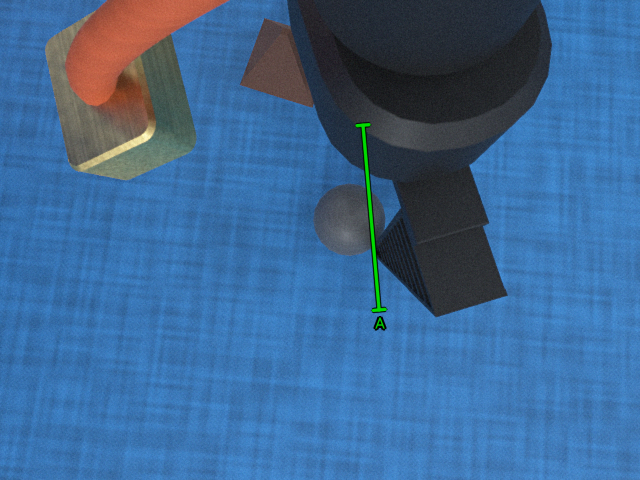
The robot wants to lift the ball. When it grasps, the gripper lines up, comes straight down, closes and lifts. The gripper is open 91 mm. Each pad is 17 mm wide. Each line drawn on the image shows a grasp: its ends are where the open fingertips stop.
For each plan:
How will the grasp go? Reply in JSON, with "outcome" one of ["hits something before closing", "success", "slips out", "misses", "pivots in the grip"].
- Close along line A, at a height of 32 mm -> {"outcome": "slips out"}
